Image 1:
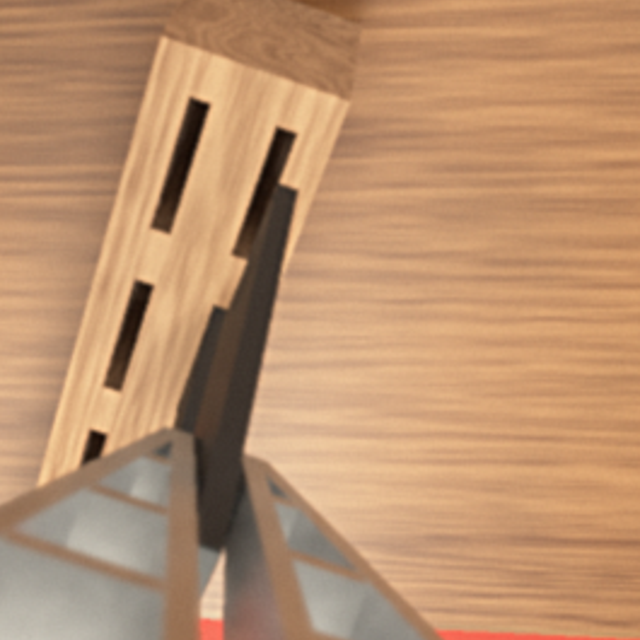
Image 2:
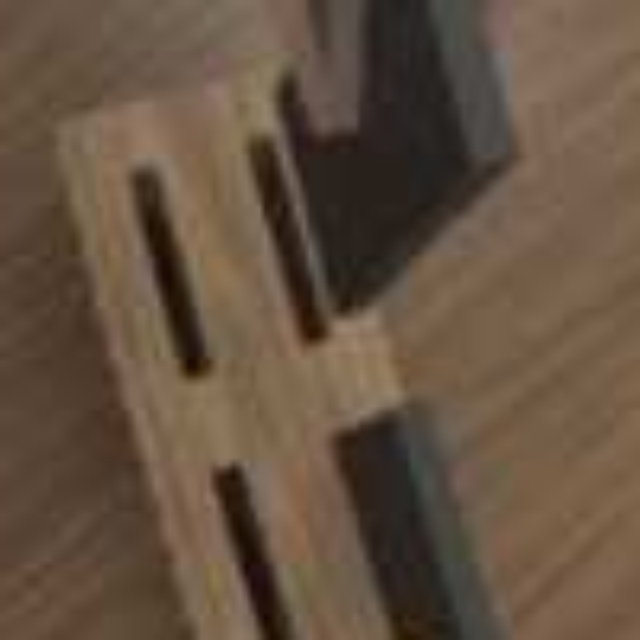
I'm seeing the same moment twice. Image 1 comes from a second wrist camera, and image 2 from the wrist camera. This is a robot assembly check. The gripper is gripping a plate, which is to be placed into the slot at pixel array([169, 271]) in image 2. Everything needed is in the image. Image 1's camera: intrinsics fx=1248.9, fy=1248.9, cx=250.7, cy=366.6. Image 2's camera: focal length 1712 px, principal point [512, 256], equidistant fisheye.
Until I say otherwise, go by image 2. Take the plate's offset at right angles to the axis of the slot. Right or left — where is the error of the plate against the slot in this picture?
Right
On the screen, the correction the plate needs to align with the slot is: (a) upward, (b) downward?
(b) downward
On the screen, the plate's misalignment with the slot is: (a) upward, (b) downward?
(a) upward
